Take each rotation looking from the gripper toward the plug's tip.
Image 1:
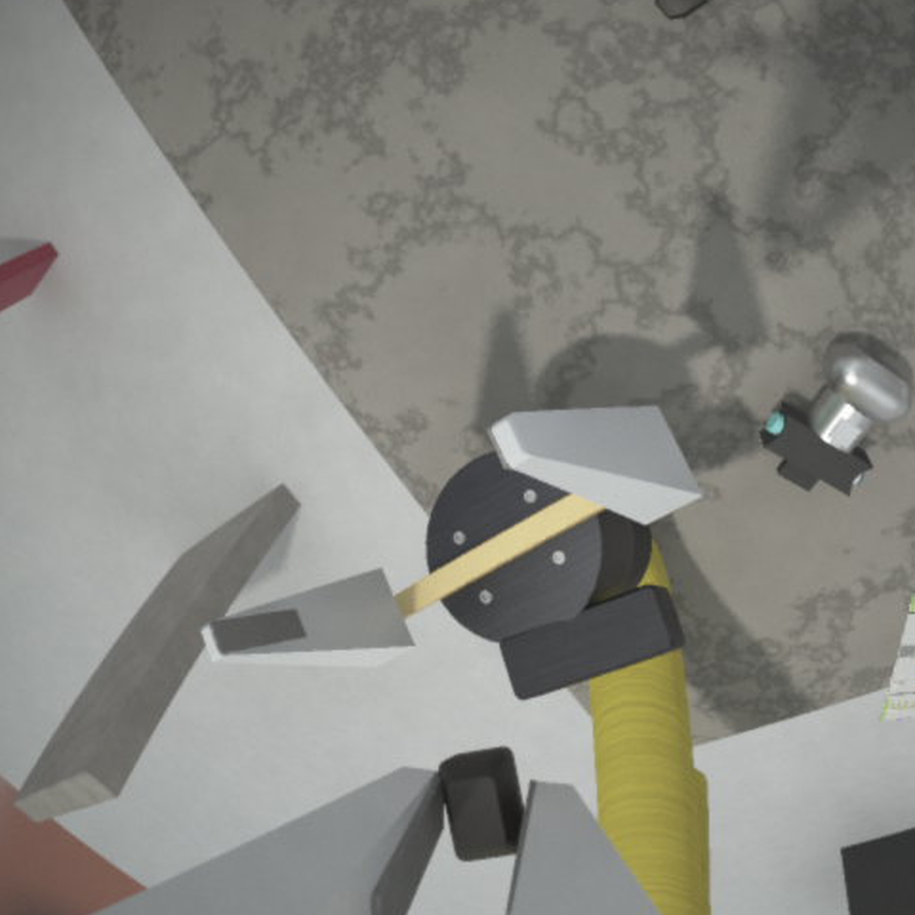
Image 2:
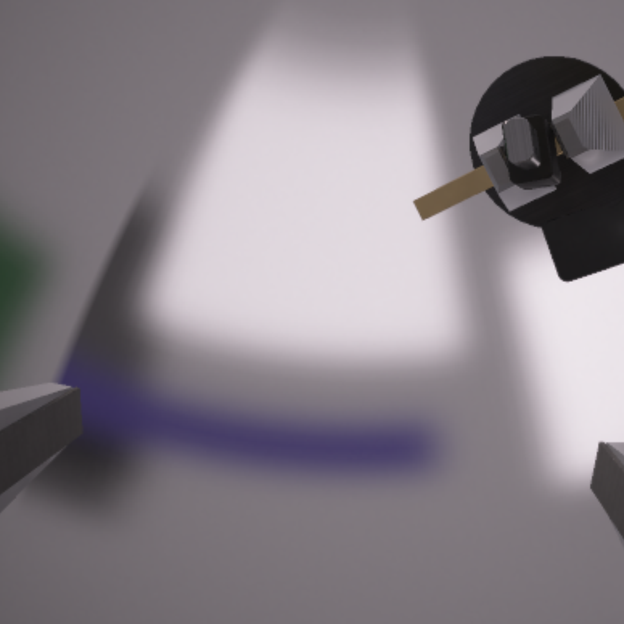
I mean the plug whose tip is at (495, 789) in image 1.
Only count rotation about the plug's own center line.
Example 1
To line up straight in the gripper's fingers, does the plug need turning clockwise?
yes
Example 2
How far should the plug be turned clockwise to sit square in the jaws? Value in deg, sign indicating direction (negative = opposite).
16
